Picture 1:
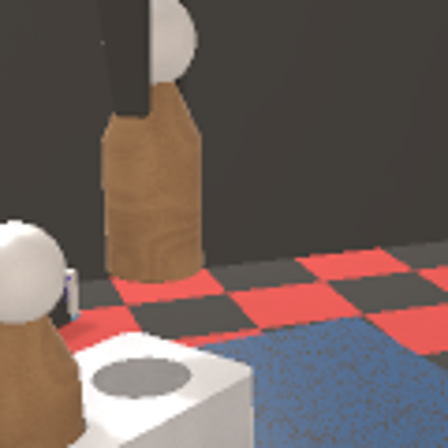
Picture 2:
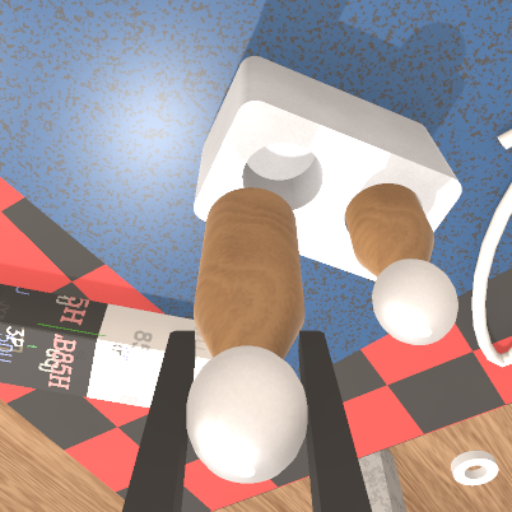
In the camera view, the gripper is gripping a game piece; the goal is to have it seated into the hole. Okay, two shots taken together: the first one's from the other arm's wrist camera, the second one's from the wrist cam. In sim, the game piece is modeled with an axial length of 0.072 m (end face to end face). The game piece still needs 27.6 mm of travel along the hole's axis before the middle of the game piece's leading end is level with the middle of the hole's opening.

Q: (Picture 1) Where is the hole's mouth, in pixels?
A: x=141, y=377
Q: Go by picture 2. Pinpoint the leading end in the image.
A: x=251, y=224
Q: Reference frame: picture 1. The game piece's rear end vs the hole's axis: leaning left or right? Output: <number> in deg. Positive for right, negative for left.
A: +1
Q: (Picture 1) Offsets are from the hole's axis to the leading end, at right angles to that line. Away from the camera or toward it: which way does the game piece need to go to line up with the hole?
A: toward
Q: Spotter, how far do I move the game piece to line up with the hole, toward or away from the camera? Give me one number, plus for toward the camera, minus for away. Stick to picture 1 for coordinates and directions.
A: +9.3 mm
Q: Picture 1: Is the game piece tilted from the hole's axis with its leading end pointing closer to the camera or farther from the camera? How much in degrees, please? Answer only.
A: 0°
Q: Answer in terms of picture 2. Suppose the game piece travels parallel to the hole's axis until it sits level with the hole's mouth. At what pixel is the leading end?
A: x=251, y=174
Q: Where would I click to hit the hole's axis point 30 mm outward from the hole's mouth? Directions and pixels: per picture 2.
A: x=288, y=234
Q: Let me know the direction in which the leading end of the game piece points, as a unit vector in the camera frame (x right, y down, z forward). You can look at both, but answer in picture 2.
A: [0.02, -0.43, 0.90]
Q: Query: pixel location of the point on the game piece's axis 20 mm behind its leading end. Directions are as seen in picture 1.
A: x=153, y=196
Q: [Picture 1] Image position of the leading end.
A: x=154, y=268
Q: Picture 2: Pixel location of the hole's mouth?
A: x=282, y=178
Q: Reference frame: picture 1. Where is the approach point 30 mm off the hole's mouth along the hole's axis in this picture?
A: x=135, y=272
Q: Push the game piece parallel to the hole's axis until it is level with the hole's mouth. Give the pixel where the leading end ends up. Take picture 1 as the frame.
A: x=159, y=362
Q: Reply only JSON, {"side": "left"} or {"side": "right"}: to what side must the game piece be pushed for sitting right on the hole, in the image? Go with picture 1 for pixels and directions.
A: {"side": "left"}
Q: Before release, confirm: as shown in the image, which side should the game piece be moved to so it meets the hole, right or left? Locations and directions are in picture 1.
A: Left
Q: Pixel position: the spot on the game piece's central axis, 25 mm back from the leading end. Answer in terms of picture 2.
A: x=249, y=284
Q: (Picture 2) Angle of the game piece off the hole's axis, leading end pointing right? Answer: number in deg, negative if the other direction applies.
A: +1
